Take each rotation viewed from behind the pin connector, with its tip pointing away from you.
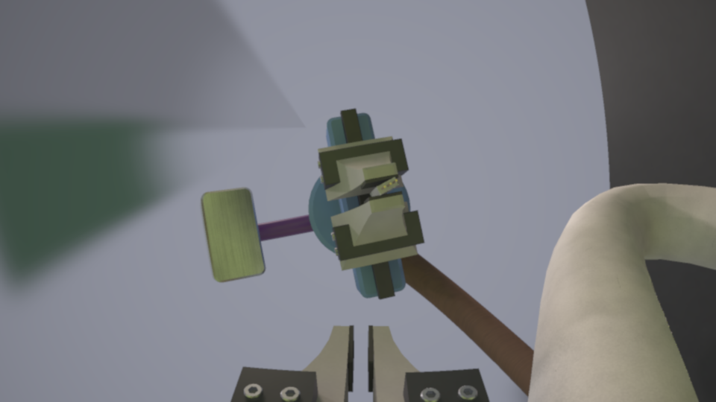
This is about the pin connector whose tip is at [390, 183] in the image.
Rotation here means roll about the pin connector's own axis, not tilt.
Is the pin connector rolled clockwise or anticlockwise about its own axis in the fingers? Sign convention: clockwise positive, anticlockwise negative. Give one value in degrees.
+18
